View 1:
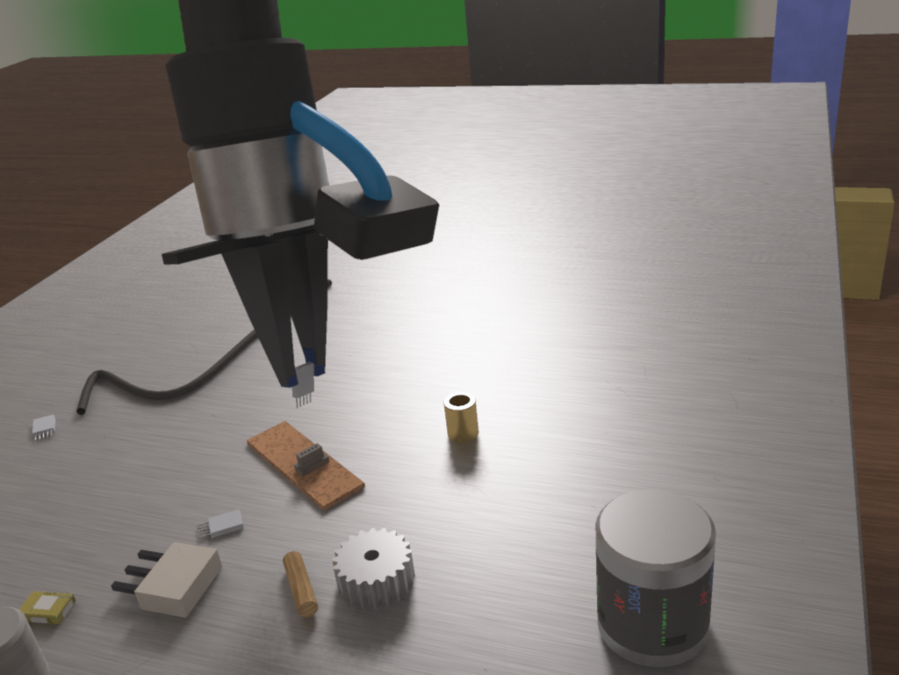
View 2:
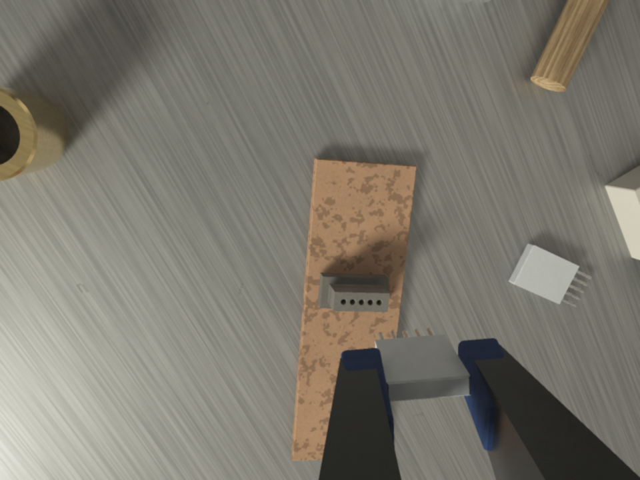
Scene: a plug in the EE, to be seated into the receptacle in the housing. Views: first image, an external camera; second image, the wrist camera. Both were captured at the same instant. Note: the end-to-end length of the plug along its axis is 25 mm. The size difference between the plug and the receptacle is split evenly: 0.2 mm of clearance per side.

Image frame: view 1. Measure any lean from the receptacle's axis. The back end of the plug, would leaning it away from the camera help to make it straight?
No
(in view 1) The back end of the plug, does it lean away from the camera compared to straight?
Yes
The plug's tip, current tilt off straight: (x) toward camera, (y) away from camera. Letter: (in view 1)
x
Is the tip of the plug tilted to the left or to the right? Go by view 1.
The tip is tilted to the left.
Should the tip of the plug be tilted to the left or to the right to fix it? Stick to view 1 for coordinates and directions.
The tip should be tilted to the right.
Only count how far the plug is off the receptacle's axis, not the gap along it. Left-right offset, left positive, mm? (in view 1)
-2.8 mm
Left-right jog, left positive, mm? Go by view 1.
2.8 mm
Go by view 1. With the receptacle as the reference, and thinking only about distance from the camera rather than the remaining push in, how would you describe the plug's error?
Closer to the camera than the target
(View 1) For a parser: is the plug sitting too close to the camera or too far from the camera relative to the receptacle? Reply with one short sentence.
It is too close to the camera.
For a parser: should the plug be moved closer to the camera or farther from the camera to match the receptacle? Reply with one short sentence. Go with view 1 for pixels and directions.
It should be moved farther from the camera.
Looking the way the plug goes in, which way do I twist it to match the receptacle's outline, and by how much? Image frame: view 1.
Clockwise, 10°
